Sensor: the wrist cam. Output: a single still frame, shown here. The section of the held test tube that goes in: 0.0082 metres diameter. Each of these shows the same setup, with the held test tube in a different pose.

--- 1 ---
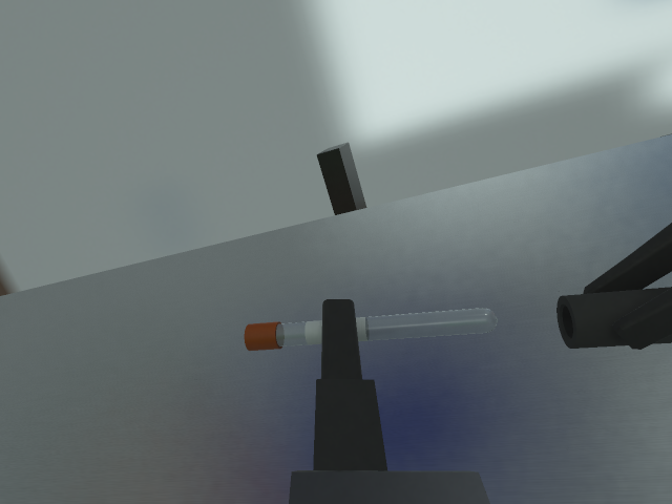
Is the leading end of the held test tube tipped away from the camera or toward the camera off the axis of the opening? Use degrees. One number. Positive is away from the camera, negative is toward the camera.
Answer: 0.0
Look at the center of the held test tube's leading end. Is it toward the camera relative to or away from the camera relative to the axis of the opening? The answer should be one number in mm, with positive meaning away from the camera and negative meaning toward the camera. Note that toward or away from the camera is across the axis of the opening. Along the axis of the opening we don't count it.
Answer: +1.5
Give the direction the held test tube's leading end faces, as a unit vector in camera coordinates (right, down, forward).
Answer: [0.97, -0.11, -0.20]
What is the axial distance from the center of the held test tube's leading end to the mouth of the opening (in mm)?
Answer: 20.2 mm

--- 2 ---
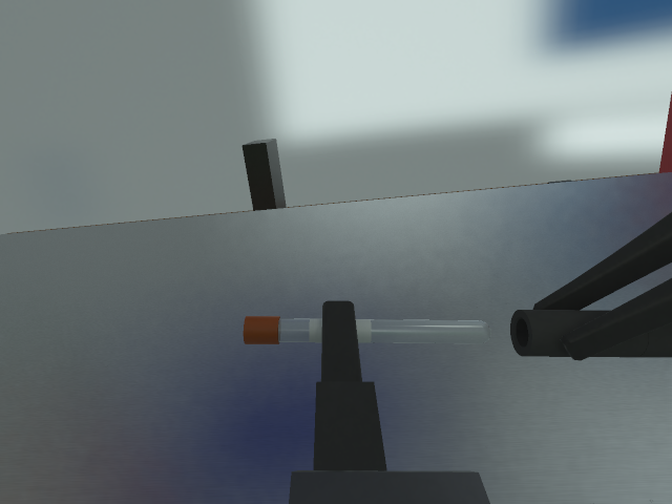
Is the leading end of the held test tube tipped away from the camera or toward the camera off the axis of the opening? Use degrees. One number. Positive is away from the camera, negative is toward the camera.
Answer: +0.1
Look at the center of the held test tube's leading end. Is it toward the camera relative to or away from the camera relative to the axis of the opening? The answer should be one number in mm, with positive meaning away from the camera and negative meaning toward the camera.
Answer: +0.2
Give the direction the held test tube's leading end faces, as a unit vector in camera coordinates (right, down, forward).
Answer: [1.00, 0.01, 0.02]
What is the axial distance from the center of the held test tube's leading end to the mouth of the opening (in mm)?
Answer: 10.9 mm

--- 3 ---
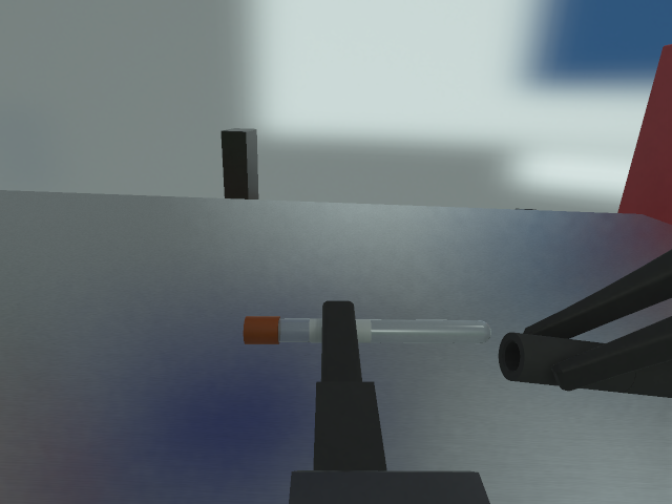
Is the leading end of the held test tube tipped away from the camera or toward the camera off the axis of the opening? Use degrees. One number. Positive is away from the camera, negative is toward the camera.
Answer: -5.9
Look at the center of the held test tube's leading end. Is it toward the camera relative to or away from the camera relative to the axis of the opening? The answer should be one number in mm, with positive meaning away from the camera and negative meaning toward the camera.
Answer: +3.8
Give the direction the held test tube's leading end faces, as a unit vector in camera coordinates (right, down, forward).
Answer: [1.00, 0.01, 0.01]
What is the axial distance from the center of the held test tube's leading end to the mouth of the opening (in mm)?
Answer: 5.9 mm

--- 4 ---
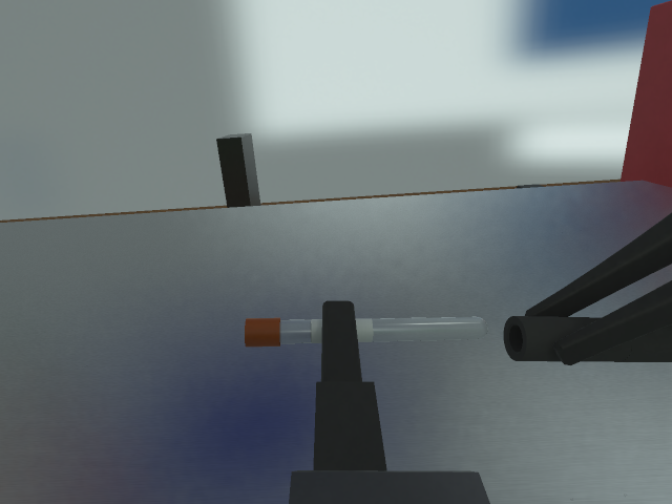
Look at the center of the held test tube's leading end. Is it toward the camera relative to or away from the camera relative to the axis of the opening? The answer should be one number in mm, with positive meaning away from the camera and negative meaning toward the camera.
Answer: -2.5
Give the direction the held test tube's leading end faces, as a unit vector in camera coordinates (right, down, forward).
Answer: [1.00, 0.00, 0.09]
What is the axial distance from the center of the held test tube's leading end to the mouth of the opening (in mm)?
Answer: 11.7 mm

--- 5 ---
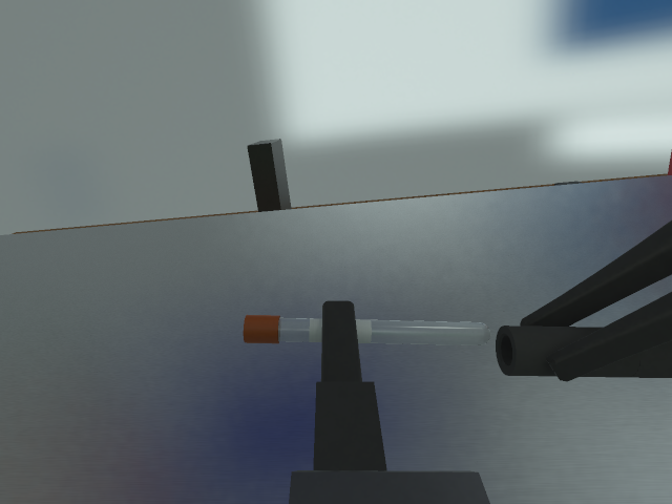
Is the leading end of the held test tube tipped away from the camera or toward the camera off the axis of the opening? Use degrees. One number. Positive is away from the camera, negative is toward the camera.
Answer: +1.5
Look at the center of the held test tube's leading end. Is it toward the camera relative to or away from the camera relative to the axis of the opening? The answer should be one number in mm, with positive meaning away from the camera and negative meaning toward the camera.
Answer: +7.0
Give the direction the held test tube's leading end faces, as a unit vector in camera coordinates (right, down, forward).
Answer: [1.00, 0.03, 0.02]
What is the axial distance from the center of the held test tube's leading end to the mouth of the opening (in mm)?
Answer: 2.3 mm

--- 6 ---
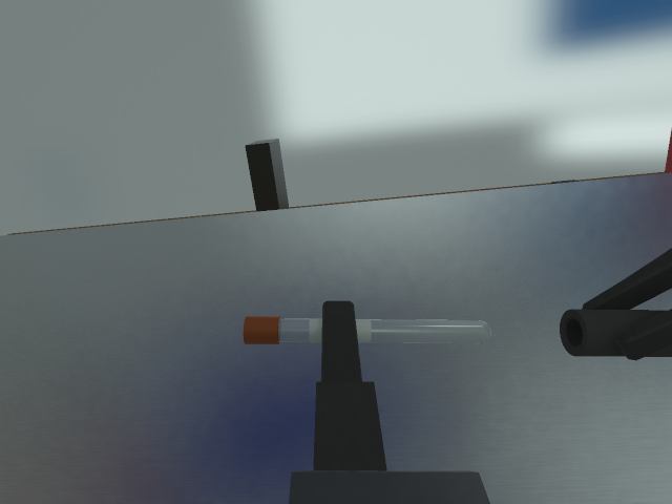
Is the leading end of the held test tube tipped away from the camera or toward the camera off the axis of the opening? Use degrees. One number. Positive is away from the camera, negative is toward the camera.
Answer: 0.0
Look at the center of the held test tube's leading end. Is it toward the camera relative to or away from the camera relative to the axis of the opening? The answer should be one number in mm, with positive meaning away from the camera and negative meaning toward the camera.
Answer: 0.0
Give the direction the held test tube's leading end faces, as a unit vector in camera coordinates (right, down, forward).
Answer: [1.00, 0.01, 0.01]
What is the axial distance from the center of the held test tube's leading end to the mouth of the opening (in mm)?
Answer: 29.7 mm
